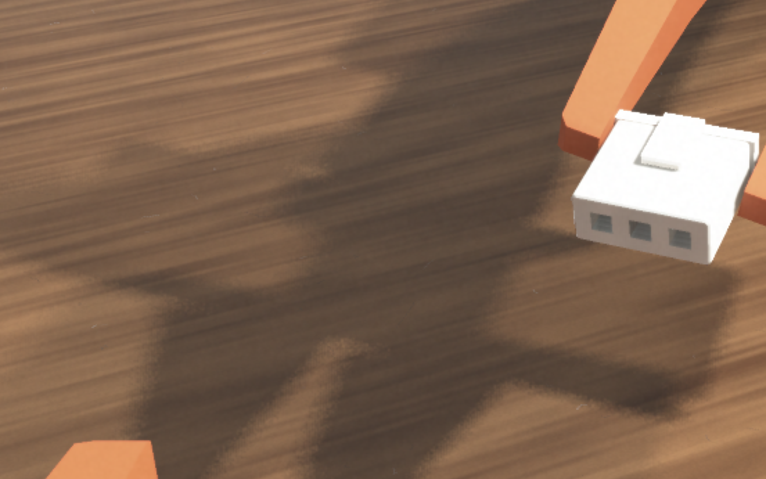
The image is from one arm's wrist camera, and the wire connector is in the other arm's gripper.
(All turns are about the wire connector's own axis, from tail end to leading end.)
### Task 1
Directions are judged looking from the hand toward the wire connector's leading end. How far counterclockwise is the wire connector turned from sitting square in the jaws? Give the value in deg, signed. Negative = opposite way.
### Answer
-13

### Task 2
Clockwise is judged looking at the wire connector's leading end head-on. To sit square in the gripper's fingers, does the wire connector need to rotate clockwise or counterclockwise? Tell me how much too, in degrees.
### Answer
clockwise, 13 degrees
